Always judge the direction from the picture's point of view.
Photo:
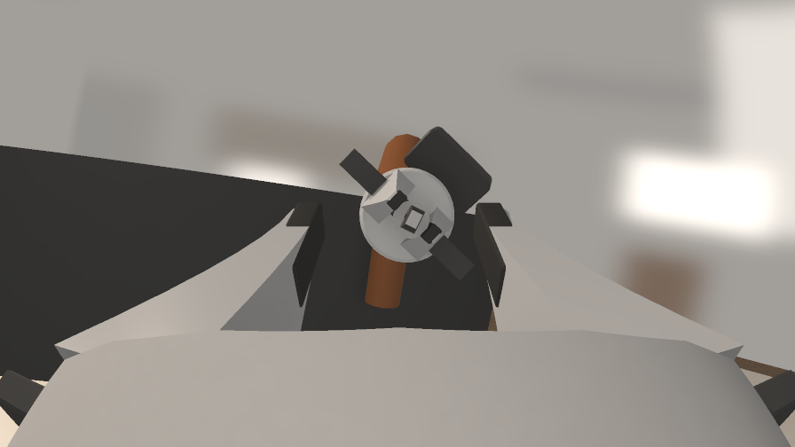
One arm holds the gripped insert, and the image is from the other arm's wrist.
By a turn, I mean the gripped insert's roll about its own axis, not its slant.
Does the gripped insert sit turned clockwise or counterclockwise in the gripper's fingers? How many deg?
17° counterclockwise
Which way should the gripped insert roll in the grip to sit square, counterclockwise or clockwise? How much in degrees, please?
17° clockwise
